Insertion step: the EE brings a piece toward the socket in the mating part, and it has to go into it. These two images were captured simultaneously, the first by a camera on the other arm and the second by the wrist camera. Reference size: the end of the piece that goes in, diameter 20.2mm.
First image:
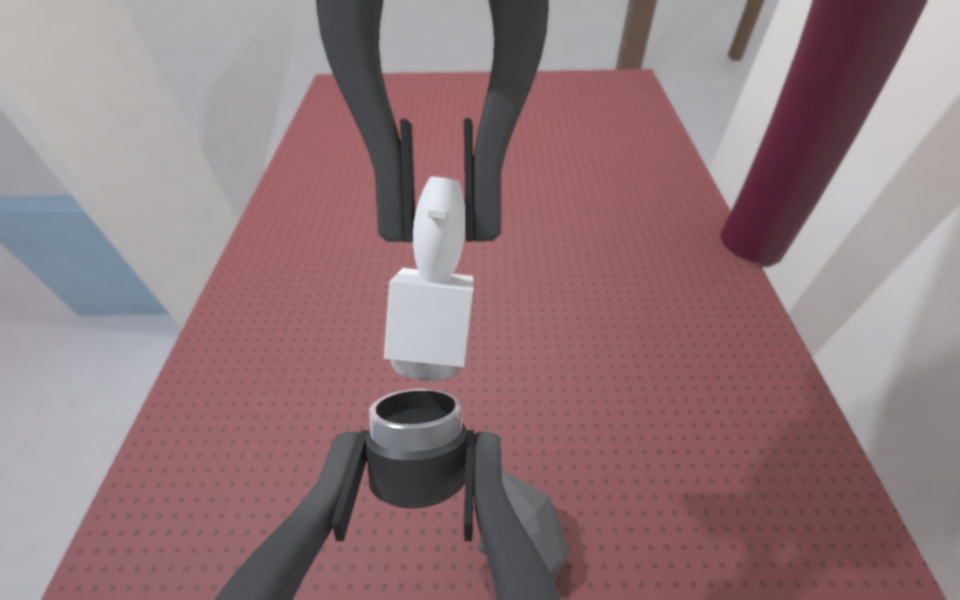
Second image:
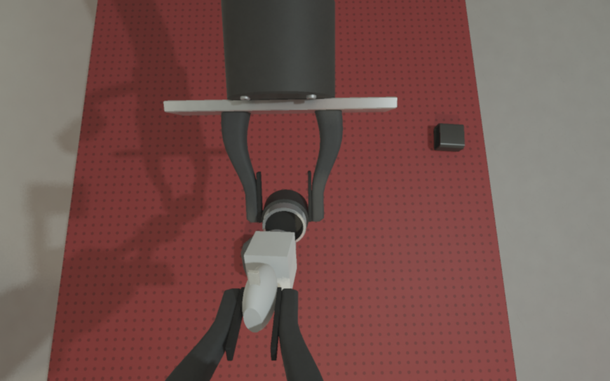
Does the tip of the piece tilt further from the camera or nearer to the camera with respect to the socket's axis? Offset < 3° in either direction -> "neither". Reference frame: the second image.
neither

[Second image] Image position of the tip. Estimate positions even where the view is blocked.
(278, 243)

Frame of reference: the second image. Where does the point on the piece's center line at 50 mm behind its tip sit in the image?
(255, 313)

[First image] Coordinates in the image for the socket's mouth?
(415, 405)

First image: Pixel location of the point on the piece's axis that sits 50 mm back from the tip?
(443, 193)

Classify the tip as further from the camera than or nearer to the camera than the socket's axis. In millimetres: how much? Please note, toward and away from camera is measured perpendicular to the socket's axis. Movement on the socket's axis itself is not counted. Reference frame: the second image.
Further, 5 mm

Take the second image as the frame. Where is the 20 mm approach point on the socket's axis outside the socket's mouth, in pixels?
(282, 247)

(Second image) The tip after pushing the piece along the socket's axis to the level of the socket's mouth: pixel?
(280, 234)

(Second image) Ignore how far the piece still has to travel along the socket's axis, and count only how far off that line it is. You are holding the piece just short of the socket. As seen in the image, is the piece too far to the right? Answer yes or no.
No

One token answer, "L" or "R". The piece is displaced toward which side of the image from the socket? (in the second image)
L

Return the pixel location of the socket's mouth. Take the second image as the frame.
(284, 227)

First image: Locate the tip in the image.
(426, 368)

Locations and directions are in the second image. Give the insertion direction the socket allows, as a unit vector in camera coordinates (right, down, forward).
[-0.01, -0.44, 0.90]

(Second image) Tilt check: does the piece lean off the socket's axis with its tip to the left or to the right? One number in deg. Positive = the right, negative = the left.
7

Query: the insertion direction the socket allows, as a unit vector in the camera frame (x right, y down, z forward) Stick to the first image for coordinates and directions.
[0.01, 0.98, 0.22]

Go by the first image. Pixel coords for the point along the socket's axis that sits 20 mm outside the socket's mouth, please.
(413, 338)

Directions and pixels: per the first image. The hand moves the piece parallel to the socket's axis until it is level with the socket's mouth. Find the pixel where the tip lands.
(427, 399)
